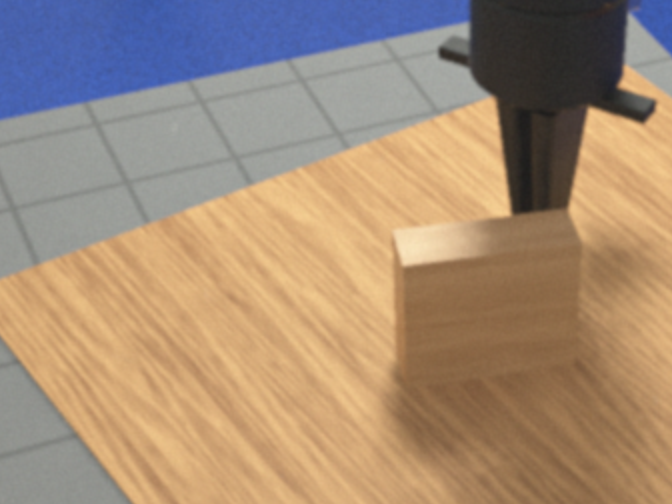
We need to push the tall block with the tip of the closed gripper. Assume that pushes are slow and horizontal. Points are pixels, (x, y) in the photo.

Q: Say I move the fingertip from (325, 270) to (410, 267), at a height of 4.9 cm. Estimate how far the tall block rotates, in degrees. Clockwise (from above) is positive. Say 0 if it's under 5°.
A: 0

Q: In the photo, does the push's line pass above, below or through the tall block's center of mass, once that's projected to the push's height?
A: Through it

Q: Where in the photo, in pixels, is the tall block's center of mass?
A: (486, 299)

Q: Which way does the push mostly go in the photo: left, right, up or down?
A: right
